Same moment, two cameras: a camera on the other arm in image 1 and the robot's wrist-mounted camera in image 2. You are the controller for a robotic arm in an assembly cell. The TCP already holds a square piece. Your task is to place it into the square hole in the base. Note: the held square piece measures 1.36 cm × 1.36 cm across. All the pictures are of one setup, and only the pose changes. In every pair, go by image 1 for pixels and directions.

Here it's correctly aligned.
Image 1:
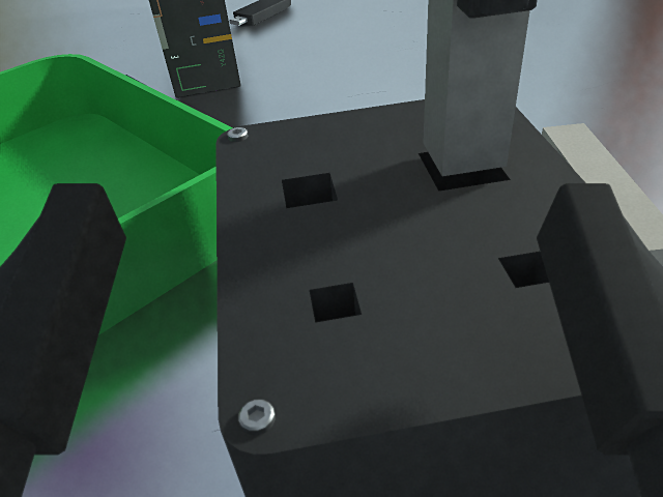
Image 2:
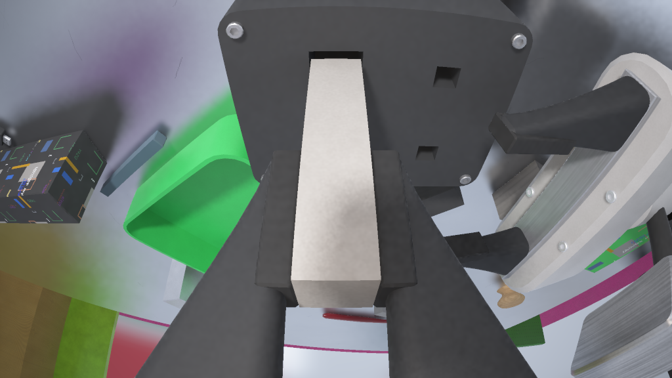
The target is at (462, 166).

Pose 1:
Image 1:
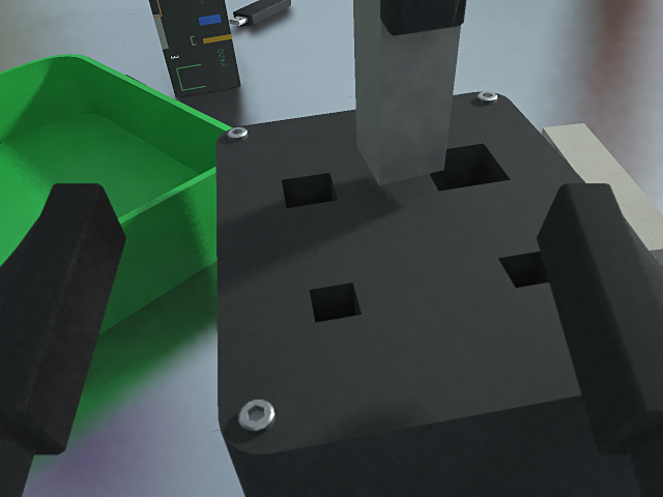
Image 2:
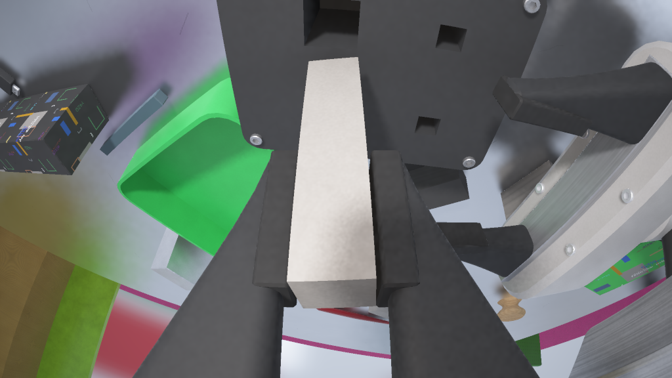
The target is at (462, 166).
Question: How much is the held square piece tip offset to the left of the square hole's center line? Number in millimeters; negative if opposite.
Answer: 13
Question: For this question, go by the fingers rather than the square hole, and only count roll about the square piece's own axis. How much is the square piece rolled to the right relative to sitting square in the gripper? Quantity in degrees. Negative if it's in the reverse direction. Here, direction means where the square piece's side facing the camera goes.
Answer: 5.7
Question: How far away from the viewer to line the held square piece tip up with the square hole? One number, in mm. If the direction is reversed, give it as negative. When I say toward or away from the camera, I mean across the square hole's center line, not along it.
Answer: 7
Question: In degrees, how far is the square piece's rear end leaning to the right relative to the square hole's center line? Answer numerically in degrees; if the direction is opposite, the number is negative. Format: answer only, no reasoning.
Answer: 2.2
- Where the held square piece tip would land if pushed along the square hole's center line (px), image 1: (399, 182)
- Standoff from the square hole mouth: 6 mm
